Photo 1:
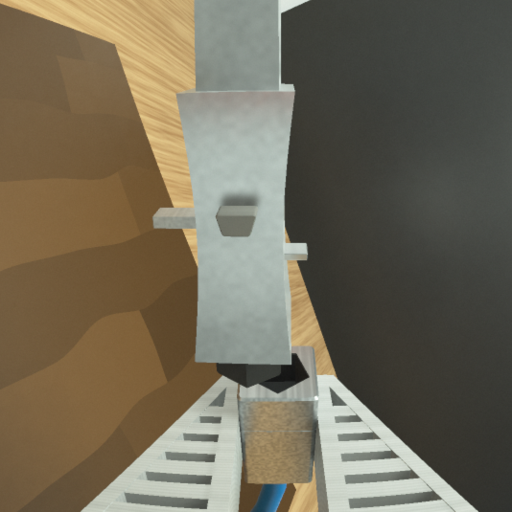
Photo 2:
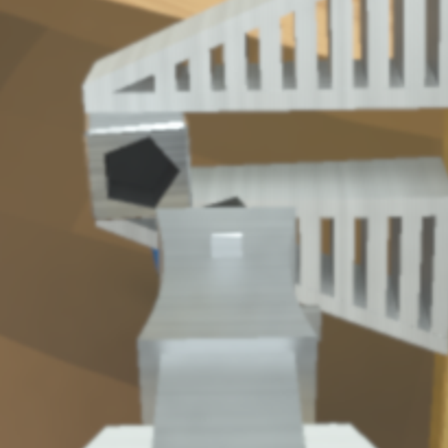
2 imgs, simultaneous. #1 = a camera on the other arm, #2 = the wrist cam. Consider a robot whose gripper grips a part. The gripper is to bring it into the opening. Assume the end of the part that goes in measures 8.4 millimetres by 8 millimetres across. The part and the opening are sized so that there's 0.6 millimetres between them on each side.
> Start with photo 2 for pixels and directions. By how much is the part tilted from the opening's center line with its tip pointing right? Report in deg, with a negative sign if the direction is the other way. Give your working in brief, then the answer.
Tip at [226, 226]
30 mm back along its center line: [227, 355]
If it were straight, that would be at [259, 354]
The difference has a component of 31.2 px left
At about 10.38 px/mm, that's 31.2 / 10.38 = 3.0 mm
Its tail end leans asin(3.0 / 30) = 6° that way, so its tip points right
Answer: 6
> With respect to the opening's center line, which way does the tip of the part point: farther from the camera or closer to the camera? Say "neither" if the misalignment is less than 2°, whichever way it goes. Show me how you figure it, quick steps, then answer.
If it were straight, the part would be seen about 25° from end-on
It's seen about 25° from end-on
Its tail end leans 25 - 25 = 0°
Answer: neither
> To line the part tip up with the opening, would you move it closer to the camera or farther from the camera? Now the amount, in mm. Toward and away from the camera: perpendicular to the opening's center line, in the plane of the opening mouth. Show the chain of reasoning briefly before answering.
Photo 2: tip at [226, 226], opening at [139, 174]
Photo 1: tip at [249, 368], opening at [277, 370]
Let g be the gap along the axis, d the offset away from photo 2's camera, and s the offset to the right in photo 2
s ≈ 9.7 mm
In photo 2 it looks 7.2 mm out along the axis: 0.37 g + 0.92 d - 0.09 s = 7.2
In photo 1 it looks 0.3 mm out along the axis: 0.73 g - 0.07 d - 0.68 s = 0.3
Solving: g = 9.9 mm, d = 4.8 mm
Answer: closer, 4.8 mm
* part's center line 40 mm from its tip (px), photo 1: [242, 51]
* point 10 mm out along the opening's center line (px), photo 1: [277, 322]
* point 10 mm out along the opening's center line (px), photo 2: [141, 205]
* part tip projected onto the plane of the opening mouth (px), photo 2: [218, 195]
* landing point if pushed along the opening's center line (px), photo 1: [252, 416]
